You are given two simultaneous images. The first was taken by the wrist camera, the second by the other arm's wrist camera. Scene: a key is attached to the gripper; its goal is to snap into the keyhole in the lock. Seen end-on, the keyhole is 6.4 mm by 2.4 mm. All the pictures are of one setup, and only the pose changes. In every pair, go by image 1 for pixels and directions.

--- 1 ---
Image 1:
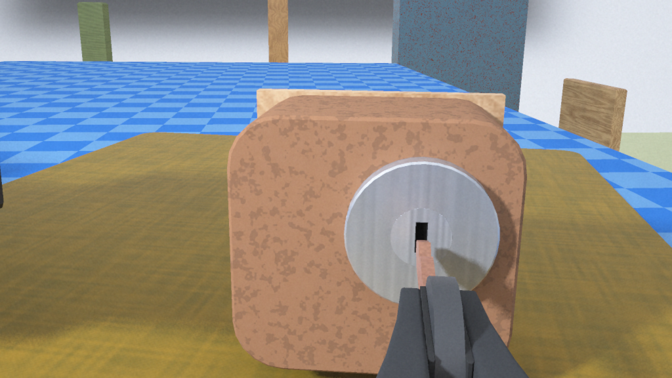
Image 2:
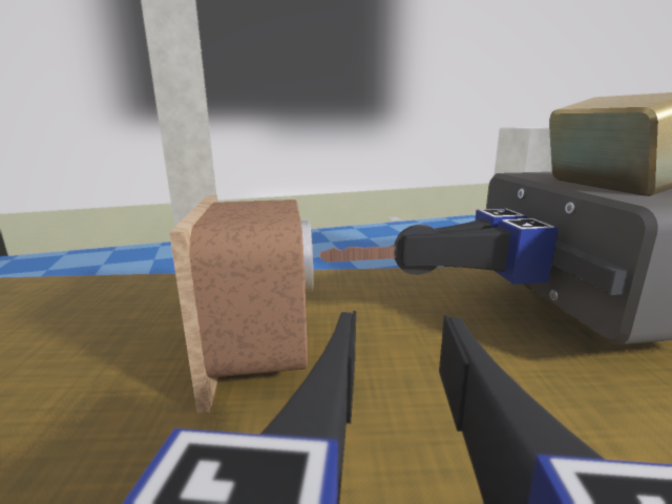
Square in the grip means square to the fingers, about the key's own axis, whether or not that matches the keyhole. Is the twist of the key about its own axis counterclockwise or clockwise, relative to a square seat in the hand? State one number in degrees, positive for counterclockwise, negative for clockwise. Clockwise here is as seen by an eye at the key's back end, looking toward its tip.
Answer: 0

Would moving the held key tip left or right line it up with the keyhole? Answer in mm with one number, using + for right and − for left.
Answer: 0.0

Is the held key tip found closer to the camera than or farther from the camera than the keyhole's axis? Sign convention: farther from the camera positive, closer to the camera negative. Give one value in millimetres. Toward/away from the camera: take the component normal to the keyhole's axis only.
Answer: 0.0

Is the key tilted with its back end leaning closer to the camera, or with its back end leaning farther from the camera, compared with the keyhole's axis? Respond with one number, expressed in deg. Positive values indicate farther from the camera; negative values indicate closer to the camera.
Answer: 0

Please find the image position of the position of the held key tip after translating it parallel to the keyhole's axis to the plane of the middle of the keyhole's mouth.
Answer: (421, 237)

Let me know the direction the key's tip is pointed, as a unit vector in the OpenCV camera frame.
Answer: [0.09, -0.26, 0.96]

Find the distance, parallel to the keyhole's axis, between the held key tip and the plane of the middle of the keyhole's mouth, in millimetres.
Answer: 4.0 mm

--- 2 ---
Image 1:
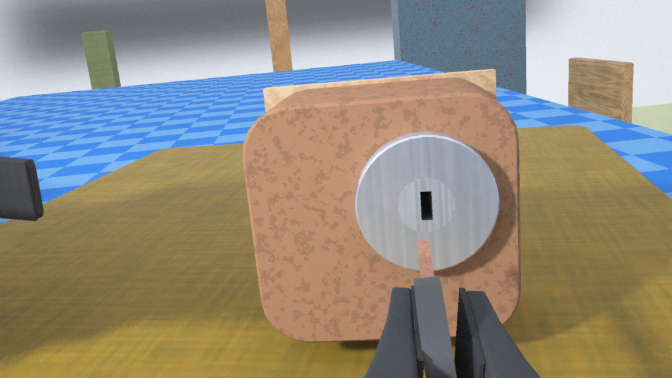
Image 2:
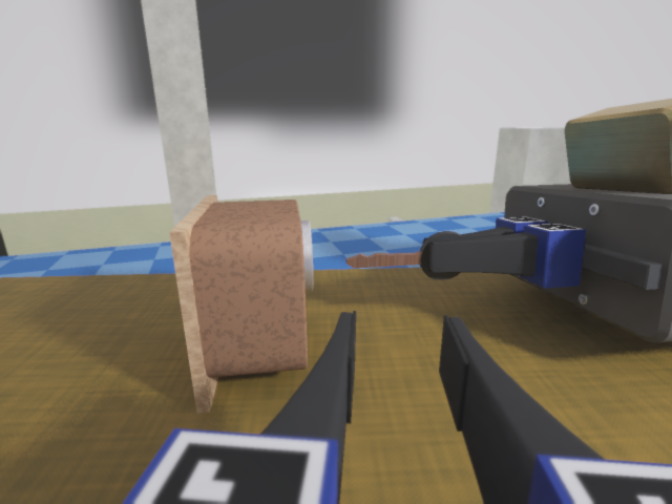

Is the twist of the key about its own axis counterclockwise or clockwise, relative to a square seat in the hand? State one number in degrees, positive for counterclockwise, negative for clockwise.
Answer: +11

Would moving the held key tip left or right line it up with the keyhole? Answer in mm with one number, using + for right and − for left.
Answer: +1.9

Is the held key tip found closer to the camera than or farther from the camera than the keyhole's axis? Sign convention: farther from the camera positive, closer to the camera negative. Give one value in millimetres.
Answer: +2.8

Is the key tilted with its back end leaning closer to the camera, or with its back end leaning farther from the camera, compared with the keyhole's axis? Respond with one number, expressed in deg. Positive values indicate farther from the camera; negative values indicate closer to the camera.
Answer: 0

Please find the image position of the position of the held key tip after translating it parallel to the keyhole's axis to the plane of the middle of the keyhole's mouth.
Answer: (419, 219)

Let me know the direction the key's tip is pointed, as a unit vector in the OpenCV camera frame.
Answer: [0.09, -0.26, 0.96]

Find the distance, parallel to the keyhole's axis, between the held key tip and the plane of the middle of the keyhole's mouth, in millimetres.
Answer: 15.5 mm

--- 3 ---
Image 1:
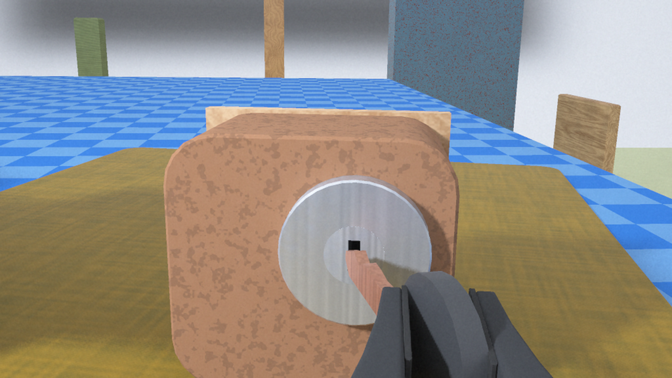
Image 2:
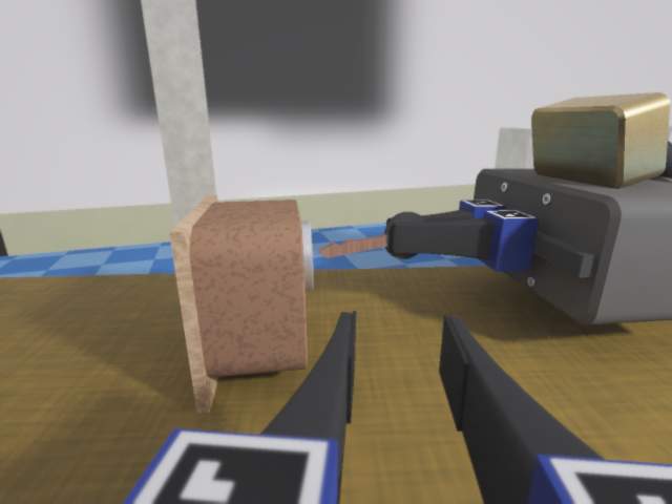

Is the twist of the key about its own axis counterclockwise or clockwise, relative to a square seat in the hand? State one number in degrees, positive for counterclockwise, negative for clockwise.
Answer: 0

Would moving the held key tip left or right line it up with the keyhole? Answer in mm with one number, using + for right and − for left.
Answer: +0.6

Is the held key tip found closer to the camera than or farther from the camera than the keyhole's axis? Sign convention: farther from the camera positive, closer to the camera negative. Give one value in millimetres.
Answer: -1.5

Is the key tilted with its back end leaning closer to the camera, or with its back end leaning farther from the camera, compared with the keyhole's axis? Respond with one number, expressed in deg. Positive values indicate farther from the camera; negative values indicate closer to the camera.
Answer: -4

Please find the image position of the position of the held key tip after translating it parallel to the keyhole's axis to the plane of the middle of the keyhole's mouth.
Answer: (352, 248)

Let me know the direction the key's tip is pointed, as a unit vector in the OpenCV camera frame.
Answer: [-0.22, -0.21, 0.95]

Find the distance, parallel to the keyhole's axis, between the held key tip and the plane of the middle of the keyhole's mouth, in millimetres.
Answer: 4.0 mm

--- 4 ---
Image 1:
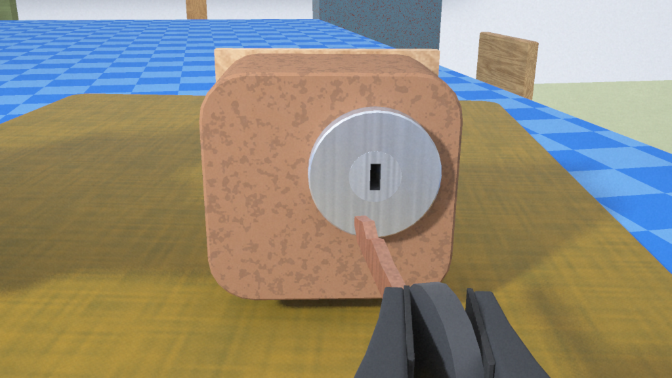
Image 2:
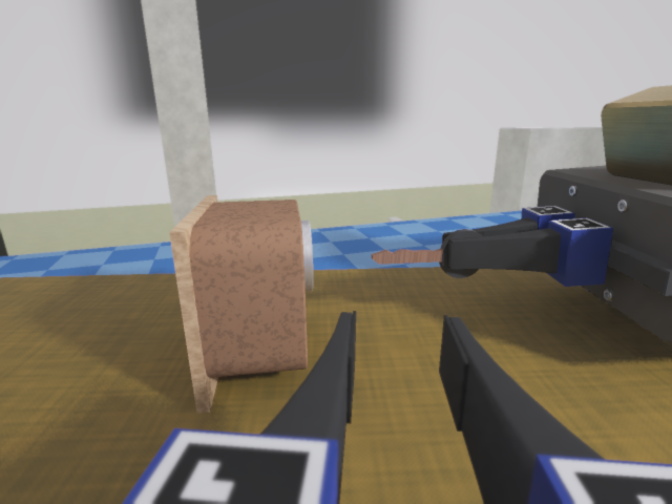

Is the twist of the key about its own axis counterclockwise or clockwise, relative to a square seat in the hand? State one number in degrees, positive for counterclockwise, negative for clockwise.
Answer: -1

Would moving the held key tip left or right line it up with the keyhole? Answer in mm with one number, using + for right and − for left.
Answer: +5.4

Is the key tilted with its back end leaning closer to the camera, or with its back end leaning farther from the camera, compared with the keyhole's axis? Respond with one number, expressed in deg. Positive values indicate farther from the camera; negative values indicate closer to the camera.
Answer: +6

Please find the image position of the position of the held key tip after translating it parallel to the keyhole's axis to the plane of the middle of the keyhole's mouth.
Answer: (351, 177)

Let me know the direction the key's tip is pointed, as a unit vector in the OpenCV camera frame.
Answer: [-0.18, -0.39, 0.90]

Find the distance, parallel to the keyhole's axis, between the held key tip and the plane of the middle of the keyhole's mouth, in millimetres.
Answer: 25.9 mm

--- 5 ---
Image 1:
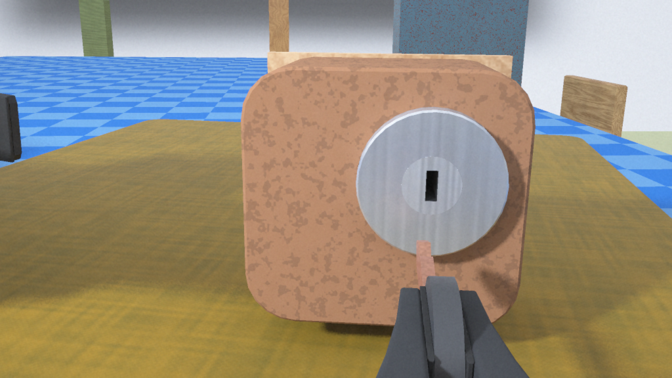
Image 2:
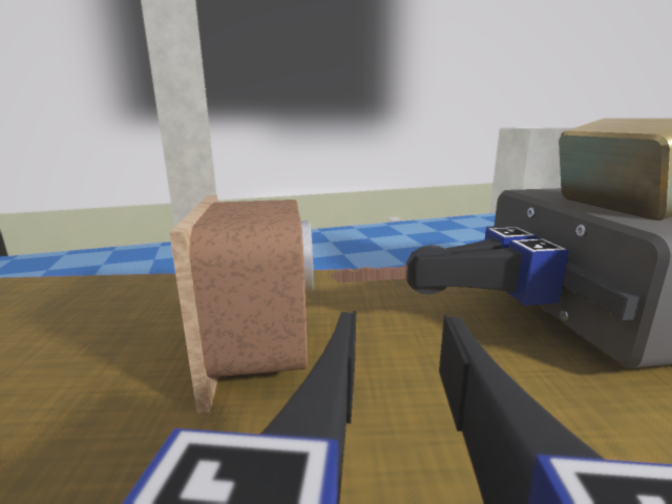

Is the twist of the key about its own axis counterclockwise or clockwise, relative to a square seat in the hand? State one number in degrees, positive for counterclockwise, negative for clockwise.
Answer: 0

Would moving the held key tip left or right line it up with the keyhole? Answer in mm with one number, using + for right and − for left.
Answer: +3.9

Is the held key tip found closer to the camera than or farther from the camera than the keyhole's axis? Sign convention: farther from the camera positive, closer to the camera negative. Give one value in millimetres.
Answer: +8.6

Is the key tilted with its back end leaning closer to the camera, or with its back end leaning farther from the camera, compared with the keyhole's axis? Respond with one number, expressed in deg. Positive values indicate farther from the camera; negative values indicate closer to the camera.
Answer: 0

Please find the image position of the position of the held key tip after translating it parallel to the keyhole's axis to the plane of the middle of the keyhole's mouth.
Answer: (419, 229)

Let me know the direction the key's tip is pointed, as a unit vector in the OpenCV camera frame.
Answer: [0.09, -0.26, 0.96]

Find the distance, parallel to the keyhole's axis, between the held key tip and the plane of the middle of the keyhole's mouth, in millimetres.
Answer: 9.3 mm

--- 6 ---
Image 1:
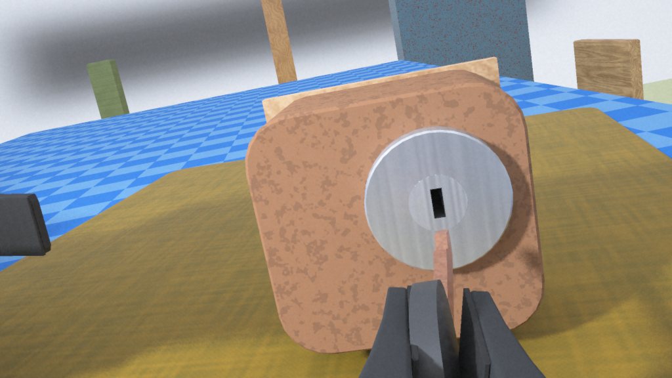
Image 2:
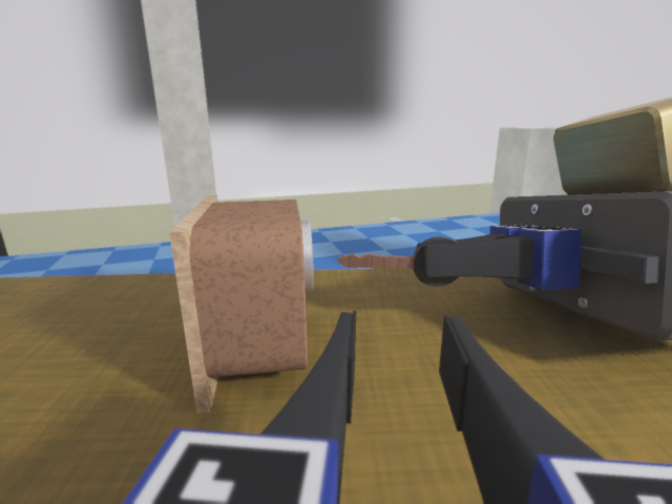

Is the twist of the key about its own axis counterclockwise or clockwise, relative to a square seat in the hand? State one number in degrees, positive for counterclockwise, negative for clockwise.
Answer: +15

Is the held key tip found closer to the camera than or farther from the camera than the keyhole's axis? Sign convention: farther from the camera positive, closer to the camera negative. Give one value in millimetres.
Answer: +2.6

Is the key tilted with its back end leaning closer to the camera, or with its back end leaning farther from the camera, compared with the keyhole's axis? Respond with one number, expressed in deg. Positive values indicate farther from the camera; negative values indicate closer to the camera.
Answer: +2

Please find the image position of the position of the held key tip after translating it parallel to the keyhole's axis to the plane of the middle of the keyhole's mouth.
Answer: (438, 215)

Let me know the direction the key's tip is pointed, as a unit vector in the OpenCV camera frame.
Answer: [0.17, -0.32, 0.93]

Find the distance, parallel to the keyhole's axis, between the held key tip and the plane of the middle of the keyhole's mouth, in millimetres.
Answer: 12.1 mm
